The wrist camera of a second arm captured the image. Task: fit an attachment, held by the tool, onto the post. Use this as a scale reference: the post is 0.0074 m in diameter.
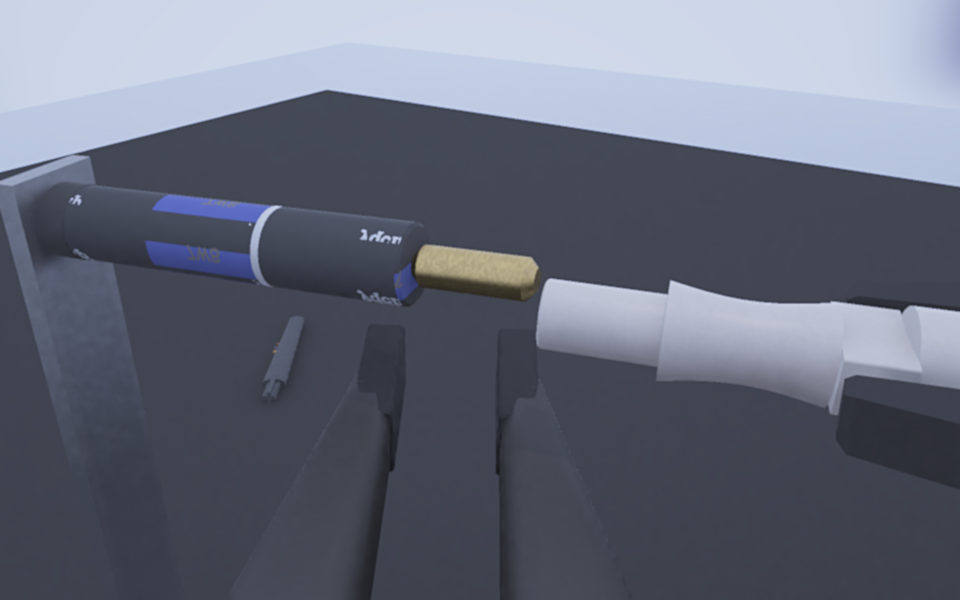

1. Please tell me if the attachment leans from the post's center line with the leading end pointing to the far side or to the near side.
near side
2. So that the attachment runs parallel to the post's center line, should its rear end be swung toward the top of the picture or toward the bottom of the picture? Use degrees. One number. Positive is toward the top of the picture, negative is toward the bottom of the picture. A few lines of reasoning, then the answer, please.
Leading end at x=543, y=313
50 mm back along its center line: x=872, y=361
If it were straight, that would be at x=878, y=361
The difference has a component of 1.4 px toward the bottom of the picture
At about 6.82 px/mm, that's 1.4 / 6.82 = 0.2 mm
Its rear end leans asin(0.2 / 50) = 0° that way
So: 0
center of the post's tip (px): x=537, y=280
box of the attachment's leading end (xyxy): [536, 278, 550, 348]
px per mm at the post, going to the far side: 1.6
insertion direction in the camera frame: [-0.94, -0.14, 0.33]
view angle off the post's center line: 75°
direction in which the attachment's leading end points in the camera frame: [-0.96, -0.14, 0.22]
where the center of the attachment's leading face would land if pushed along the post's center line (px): x=531, y=311
